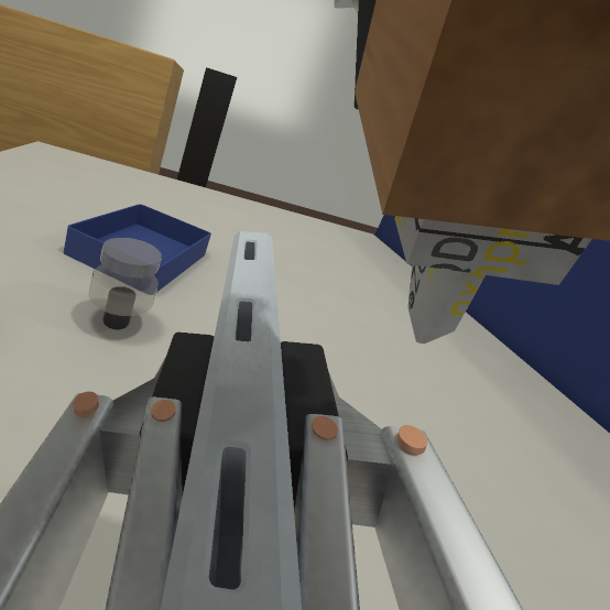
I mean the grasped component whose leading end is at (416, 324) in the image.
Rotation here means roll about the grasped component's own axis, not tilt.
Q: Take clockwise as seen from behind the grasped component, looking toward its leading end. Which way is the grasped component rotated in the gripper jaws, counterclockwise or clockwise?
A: Clockwise
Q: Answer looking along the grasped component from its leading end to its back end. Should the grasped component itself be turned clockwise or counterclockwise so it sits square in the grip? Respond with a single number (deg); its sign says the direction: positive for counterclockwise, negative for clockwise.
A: -11.6
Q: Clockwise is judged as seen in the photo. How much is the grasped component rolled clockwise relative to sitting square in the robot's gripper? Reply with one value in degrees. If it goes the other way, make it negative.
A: 11.6
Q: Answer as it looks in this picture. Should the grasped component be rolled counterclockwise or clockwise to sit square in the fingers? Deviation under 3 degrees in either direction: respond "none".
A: Counterclockwise
